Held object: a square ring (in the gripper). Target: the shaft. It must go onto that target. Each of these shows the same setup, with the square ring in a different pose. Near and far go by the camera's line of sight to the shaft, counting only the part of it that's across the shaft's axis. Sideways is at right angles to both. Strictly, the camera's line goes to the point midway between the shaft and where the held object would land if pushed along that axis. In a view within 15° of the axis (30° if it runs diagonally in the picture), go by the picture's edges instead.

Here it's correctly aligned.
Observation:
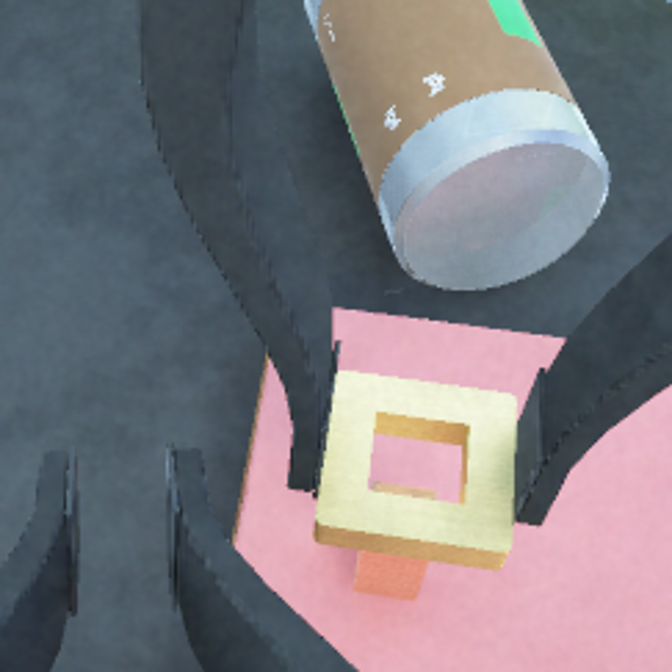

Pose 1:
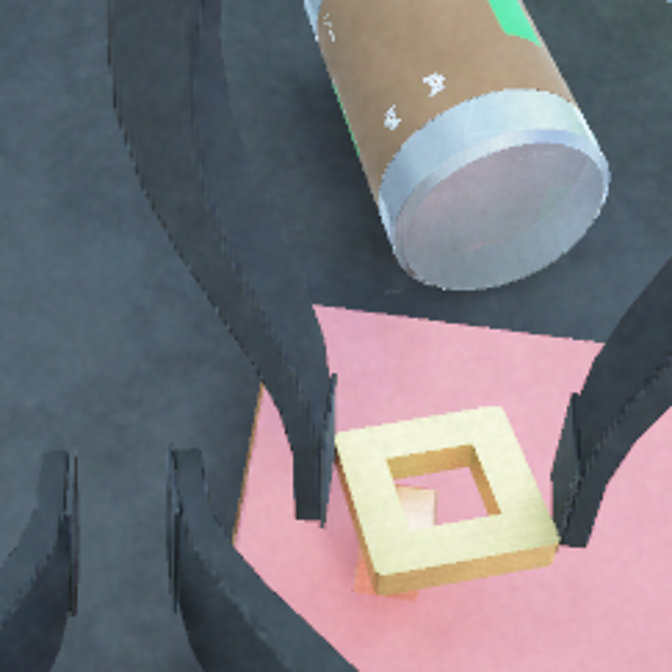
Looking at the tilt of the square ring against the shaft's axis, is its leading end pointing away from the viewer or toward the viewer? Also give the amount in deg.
5° toward

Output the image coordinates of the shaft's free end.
(403, 511)

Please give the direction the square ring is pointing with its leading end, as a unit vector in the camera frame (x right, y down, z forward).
[0.07, 0.64, 0.77]

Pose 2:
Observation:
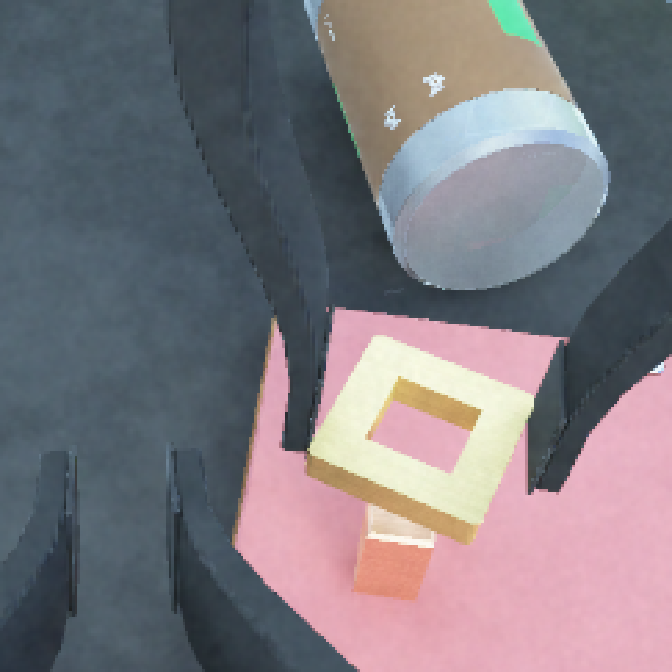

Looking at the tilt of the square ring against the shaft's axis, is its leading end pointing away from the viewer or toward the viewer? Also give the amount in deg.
4° toward

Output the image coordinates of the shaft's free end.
(403, 511)

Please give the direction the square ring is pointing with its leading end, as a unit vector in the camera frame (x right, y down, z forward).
[-0.04, 0.59, 0.81]

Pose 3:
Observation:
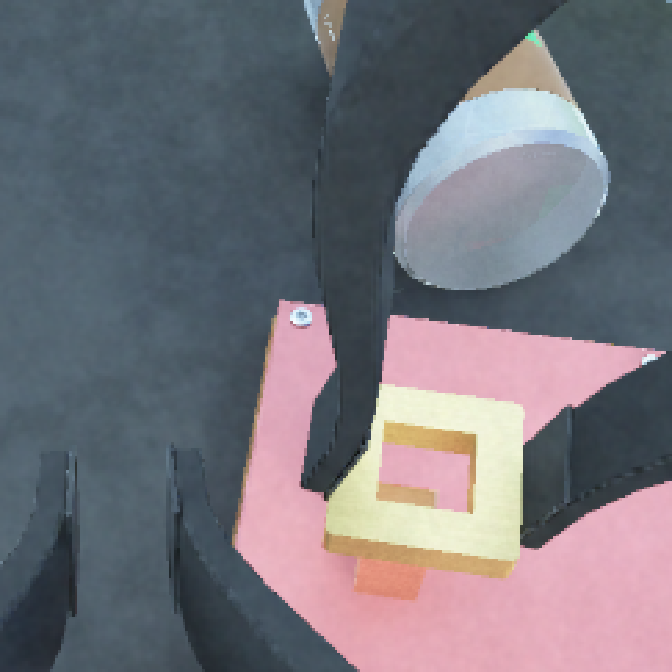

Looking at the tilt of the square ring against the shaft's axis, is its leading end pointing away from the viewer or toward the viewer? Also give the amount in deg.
0°

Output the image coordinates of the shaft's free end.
(403, 511)

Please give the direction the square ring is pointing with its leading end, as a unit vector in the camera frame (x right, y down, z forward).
[-0.01, 0.54, 0.84]

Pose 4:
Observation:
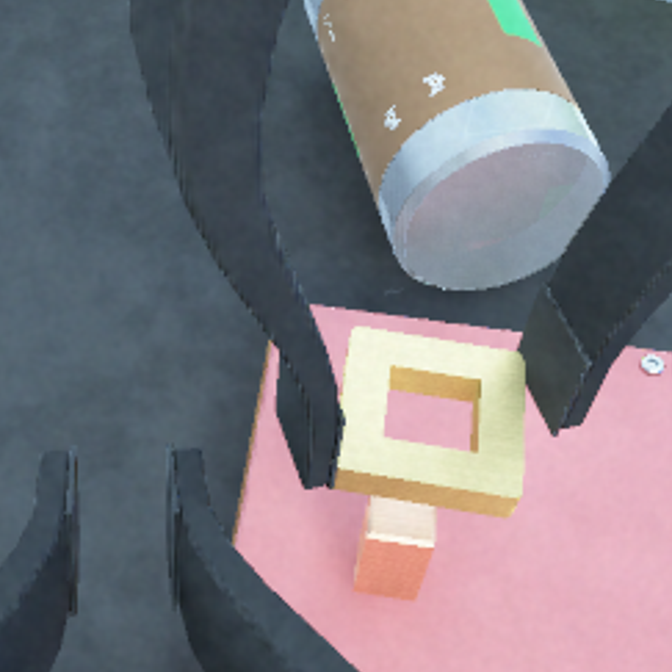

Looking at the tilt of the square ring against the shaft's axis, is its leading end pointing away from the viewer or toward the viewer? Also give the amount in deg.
2° toward

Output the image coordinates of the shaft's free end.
(403, 511)

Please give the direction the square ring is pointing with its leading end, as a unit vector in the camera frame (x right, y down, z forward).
[-0.04, 0.57, 0.82]

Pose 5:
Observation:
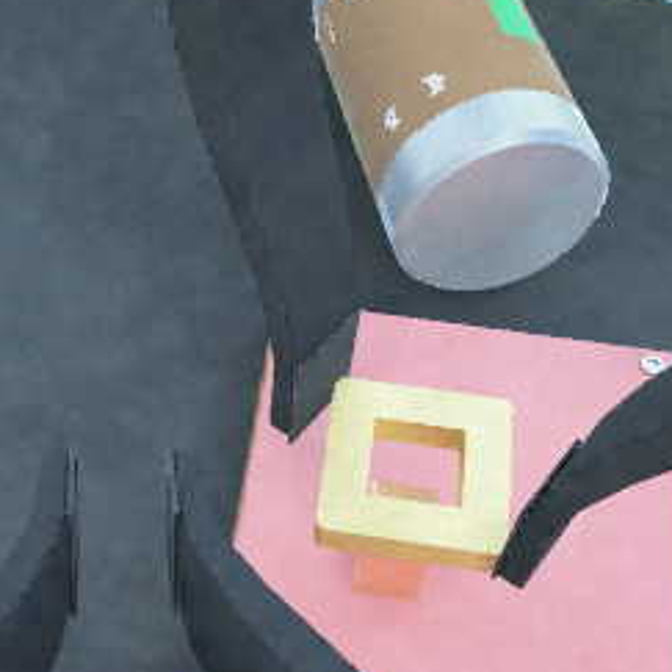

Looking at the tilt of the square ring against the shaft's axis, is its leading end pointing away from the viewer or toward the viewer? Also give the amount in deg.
0°

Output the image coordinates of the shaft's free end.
(403, 511)

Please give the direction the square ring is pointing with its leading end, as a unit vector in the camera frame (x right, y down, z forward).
[0.00, 0.55, 0.84]

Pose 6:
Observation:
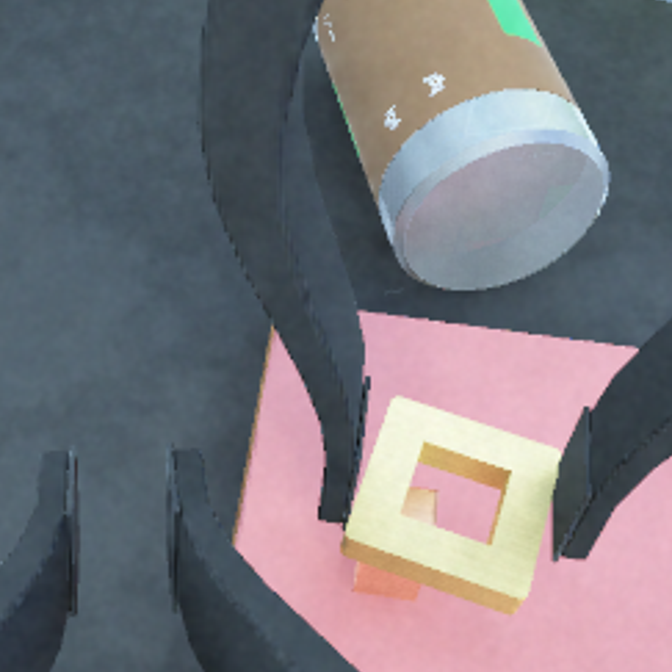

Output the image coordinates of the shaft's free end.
(403, 511)

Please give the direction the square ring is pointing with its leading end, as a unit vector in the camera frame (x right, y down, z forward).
[-0.06, 0.54, 0.84]

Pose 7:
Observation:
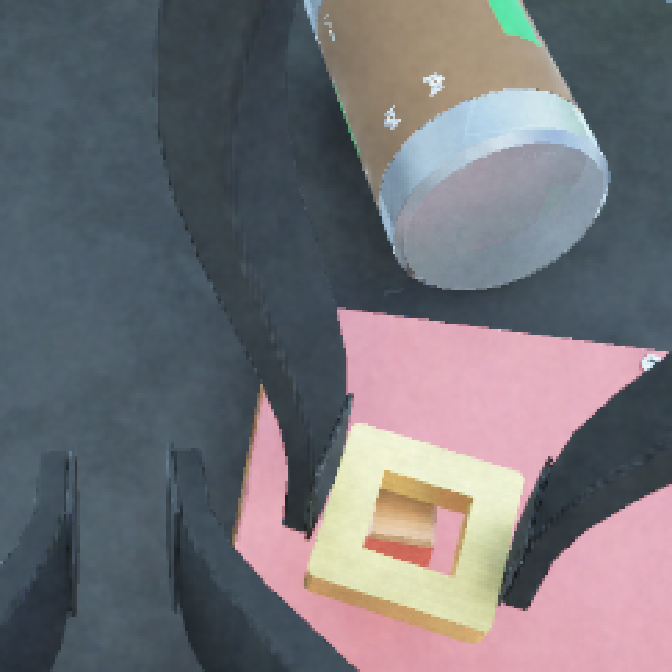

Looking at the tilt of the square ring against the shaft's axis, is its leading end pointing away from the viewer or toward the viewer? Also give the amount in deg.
2° away

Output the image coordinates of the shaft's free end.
(403, 511)

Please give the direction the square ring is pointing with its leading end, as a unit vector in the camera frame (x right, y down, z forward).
[-0.06, 0.49, 0.87]
